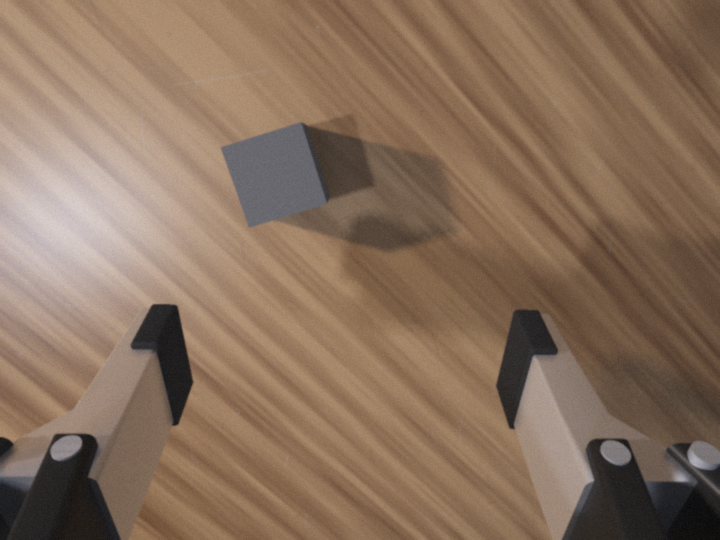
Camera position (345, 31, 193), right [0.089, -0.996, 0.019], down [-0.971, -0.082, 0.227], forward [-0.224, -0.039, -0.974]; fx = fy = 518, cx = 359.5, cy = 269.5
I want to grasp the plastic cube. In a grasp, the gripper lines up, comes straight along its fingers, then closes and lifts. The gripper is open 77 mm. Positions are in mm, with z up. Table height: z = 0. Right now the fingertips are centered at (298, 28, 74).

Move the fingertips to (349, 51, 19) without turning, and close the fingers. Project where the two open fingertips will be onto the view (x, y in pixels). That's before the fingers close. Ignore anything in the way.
(167, 127) and (406, 133)

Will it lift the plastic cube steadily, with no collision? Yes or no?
Yes

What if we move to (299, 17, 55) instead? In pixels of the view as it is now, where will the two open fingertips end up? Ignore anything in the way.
(245, 319) and (520, 323)

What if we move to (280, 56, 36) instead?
(132, 347) and (373, 350)

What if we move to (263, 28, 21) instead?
(230, 382) and (446, 385)
